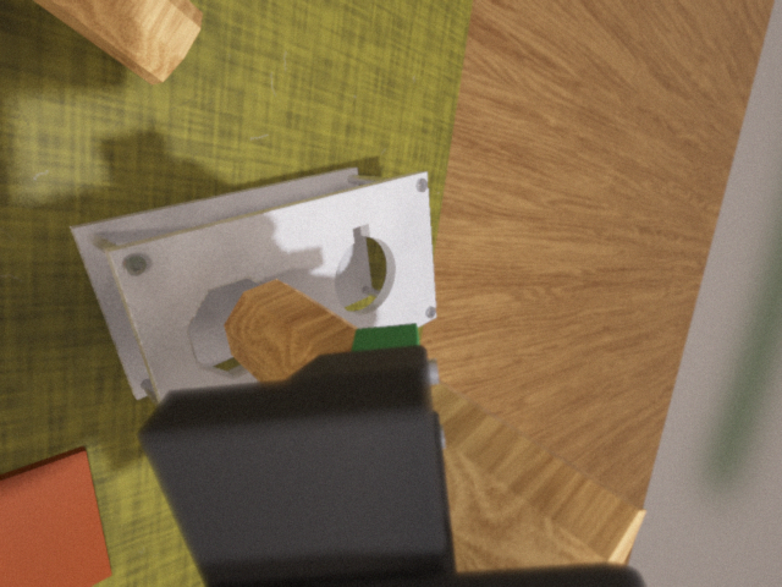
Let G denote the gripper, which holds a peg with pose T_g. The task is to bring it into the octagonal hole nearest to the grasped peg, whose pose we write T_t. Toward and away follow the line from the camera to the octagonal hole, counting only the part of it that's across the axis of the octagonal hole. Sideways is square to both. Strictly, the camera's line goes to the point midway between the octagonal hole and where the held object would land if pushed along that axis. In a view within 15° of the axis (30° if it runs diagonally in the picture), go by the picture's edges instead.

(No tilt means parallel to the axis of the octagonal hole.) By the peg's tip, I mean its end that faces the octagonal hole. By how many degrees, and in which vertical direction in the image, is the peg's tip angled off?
5° up
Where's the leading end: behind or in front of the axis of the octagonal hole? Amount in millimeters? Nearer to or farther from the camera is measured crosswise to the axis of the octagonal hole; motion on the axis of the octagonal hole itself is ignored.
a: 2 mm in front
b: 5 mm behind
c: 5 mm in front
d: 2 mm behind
d
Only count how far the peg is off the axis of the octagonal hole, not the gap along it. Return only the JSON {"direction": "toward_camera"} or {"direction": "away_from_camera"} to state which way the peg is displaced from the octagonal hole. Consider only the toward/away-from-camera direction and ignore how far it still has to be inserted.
{"direction": "away_from_camera"}
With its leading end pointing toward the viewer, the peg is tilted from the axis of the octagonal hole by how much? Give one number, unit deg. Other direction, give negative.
+6
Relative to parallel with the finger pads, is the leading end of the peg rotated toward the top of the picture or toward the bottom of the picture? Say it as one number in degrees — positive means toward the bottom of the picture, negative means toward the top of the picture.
-8
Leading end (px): [267, 322]
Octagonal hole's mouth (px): [241, 328]
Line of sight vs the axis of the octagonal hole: 31°
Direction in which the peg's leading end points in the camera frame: [-0.69, -0.35, 0.63]
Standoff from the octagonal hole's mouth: 10 mm
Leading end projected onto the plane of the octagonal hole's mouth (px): [254, 315]
